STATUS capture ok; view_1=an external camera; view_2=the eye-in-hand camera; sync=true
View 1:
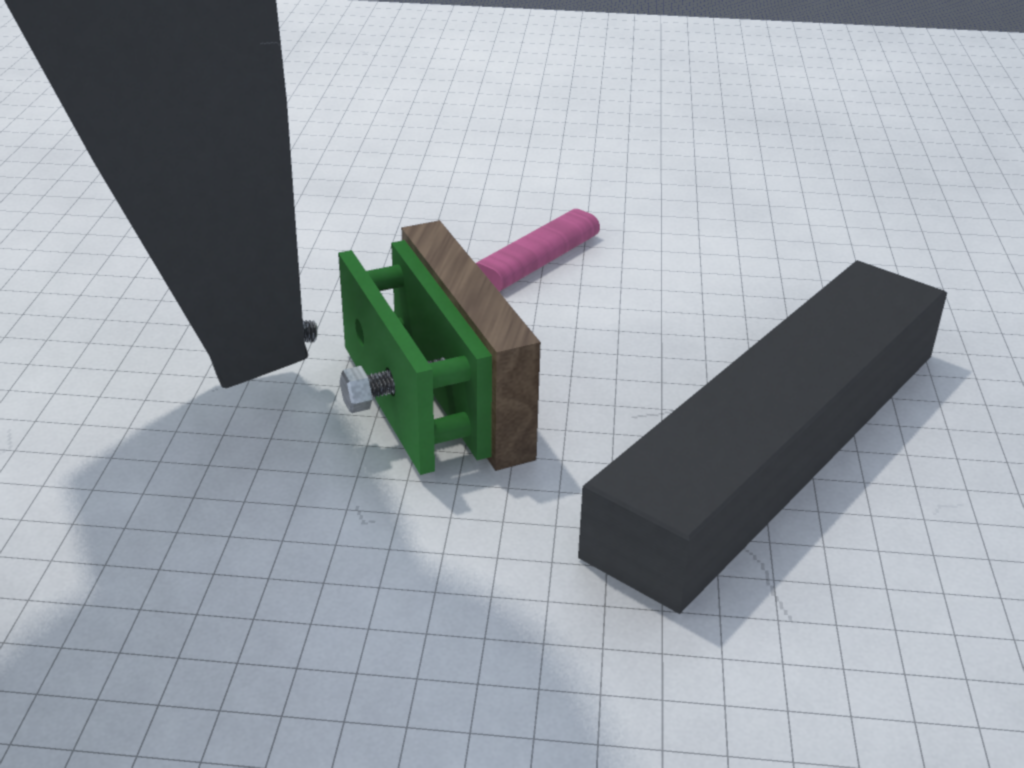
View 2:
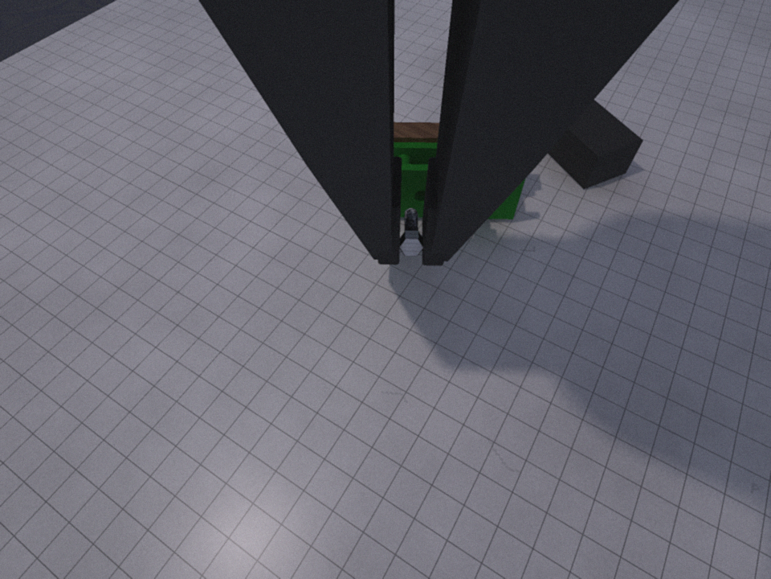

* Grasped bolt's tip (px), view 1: (314, 331)
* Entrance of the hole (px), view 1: (359, 332)
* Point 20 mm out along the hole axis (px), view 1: (268, 351)
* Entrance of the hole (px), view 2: (422, 196)
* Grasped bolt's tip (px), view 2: (411, 213)
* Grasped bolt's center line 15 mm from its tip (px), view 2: (411, 236)
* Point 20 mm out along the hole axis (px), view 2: (422, 236)
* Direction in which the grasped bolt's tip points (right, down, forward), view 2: [0.04, -0.65, 0.76]
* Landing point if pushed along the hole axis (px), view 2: (411, 196)
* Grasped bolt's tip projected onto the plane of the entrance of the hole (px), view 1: (353, 323)

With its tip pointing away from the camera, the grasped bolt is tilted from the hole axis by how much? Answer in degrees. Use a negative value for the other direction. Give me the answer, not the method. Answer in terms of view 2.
+16

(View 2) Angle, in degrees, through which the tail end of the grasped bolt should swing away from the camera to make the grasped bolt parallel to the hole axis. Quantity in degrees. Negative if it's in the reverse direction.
+16

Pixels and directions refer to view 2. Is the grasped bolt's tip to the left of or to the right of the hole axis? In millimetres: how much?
Left, 4.2 mm

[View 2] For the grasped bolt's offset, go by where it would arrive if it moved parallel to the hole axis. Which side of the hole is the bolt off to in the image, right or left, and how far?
Left, 4.2 mm

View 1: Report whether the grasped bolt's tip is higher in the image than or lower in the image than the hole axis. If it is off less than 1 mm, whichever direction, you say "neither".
Higher
